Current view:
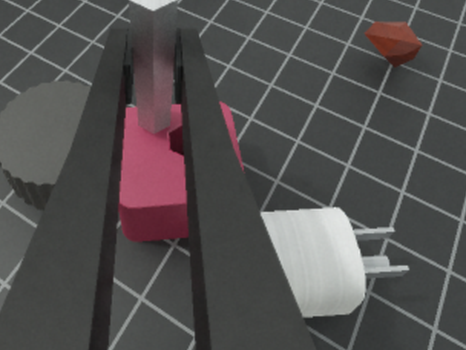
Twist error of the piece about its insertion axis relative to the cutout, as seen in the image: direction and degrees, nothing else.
clockwise 5°
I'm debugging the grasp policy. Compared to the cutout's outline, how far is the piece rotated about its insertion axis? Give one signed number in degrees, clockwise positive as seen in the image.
5°
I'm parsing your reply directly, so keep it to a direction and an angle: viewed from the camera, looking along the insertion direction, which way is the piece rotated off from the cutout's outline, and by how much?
clockwise 5°
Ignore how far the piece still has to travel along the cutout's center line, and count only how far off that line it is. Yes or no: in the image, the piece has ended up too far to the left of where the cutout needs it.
Yes
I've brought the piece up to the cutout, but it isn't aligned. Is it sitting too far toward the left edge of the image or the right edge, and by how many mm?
The left edge, 12.6 mm
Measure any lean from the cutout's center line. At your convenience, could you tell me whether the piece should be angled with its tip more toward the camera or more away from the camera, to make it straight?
Toward
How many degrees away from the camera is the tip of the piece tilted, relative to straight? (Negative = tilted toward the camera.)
9°
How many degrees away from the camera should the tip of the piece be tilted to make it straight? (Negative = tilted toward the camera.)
-9°
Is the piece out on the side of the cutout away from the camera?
Yes
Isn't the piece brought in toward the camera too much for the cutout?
No
